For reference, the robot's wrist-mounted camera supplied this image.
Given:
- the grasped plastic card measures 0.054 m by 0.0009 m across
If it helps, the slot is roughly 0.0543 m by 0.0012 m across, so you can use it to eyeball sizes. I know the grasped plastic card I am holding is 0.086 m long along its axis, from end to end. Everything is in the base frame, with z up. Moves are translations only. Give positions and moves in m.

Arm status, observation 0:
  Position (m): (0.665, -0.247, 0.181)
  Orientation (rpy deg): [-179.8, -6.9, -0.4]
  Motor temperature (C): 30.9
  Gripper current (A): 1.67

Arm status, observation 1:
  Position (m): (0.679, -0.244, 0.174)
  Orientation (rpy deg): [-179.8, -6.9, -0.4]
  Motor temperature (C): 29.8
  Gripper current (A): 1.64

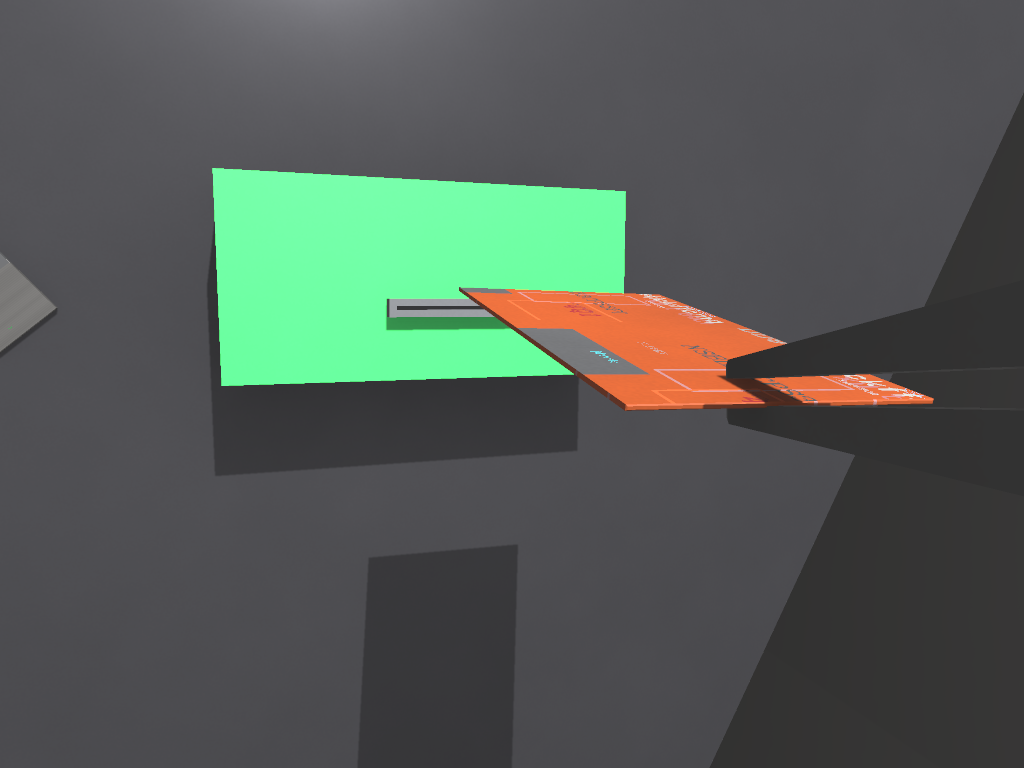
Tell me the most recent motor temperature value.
29.8 C
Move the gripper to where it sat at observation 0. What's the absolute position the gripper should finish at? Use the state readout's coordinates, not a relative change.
(0.665, -0.247, 0.181)
